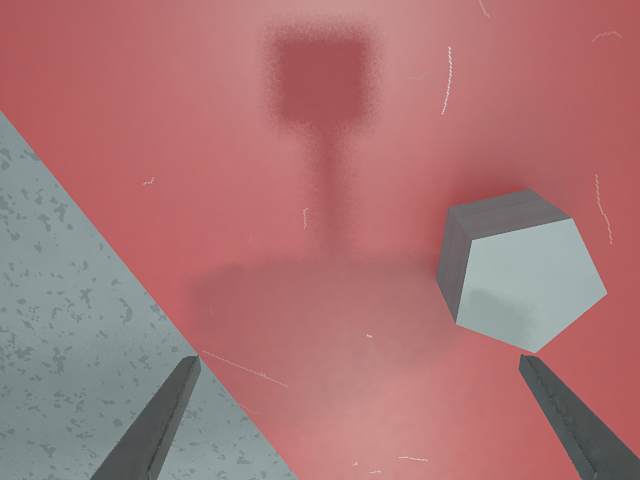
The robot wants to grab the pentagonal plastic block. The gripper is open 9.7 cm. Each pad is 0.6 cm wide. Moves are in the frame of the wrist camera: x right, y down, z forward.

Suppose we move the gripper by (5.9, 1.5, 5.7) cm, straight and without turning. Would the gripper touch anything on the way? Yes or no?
No

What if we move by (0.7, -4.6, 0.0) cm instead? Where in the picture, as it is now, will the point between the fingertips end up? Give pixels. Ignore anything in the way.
(381, 211)

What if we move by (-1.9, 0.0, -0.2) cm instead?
(297, 362)

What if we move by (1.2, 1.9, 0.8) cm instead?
(393, 413)

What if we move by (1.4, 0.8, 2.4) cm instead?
(393, 367)

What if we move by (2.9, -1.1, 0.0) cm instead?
(452, 326)

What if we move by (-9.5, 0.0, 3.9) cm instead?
(103, 336)
